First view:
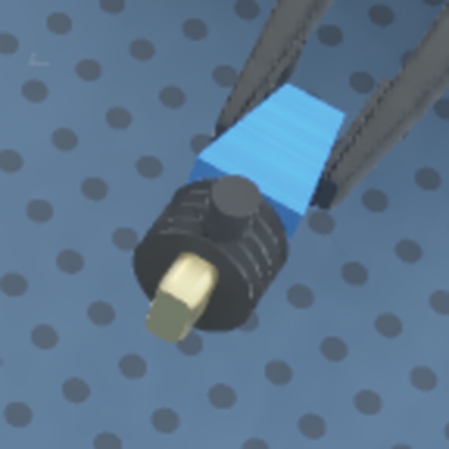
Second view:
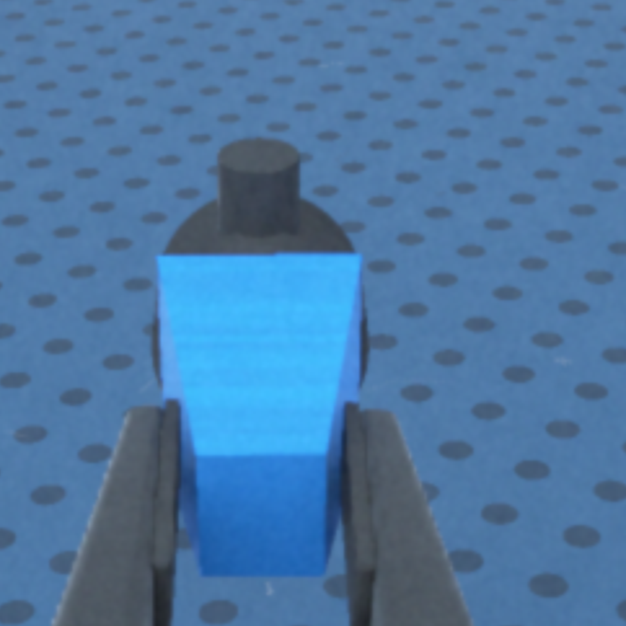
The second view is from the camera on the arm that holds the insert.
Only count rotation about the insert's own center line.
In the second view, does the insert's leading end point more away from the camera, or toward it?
Away

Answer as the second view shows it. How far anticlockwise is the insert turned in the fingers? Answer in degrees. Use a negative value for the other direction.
1.8

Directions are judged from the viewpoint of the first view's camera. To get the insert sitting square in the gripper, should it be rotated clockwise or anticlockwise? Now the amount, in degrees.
1.8° anticlockwise
